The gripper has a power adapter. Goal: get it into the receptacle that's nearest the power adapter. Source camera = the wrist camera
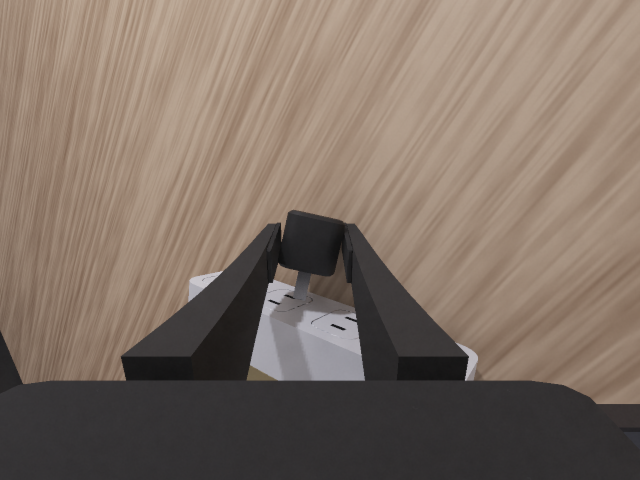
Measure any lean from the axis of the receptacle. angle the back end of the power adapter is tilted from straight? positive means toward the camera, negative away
-5°

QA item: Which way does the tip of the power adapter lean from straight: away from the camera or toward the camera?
The tip leans 5° toward the camera.

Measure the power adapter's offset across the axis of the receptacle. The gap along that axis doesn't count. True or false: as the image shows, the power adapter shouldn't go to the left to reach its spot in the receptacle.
False

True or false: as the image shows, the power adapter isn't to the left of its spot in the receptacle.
True

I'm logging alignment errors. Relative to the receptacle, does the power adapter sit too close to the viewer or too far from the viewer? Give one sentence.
It sits too close to the viewer.

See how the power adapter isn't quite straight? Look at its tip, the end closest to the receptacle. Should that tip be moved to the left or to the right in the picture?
Right

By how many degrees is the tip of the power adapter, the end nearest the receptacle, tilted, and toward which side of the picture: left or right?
6° to the left
